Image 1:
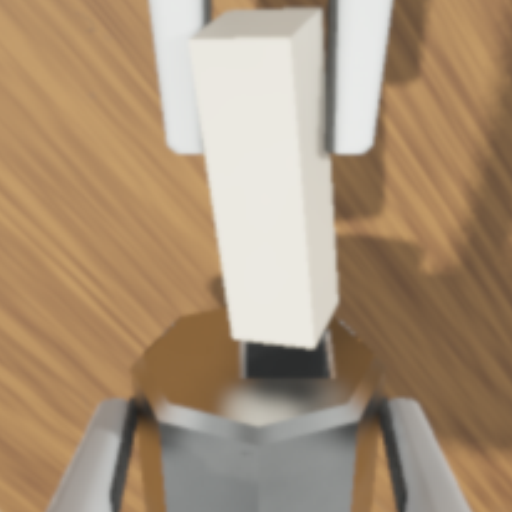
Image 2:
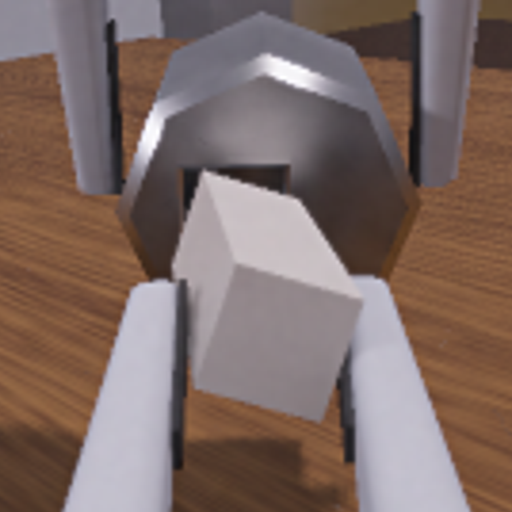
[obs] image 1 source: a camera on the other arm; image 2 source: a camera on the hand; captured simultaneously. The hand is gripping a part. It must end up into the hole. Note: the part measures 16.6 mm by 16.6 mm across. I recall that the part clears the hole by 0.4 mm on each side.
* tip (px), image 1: (286, 319)
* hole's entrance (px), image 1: (286, 353)
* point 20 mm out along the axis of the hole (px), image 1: (288, 265)
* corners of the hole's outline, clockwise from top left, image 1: (244, 331), (325, 331), (331, 376), (243, 376)
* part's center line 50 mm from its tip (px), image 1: (260, 65)
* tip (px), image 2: (235, 232)
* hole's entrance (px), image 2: (235, 219)
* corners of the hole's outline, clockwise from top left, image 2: (182, 171), (285, 168), (287, 266), (186, 268)
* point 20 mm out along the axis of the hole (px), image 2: (234, 256)
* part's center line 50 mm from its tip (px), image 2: (272, 327)
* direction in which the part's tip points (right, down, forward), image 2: [-0.10, -0.26, 0.96]
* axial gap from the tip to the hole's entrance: 8.0 mm
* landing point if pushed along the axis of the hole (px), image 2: (235, 218)
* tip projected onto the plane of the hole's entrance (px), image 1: (285, 353)

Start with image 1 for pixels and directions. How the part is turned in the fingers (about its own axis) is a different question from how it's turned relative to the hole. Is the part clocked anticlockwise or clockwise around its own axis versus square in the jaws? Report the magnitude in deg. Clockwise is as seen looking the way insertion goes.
clockwise, 20°

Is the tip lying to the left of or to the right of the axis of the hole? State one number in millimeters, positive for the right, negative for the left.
-0.1

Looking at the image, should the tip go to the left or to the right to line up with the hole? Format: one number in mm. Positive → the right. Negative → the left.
0.1

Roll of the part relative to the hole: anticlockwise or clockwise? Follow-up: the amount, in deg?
clockwise, 20°

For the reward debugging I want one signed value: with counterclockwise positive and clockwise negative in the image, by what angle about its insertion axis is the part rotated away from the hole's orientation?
-20°

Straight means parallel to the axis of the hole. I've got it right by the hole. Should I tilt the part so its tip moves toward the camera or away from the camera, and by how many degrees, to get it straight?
Tip toward the camera, 3°

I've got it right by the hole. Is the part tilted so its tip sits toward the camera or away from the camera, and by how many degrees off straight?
Tip away from the camera, 3°

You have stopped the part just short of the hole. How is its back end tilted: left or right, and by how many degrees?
Left, 6°

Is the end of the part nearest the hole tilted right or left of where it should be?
right
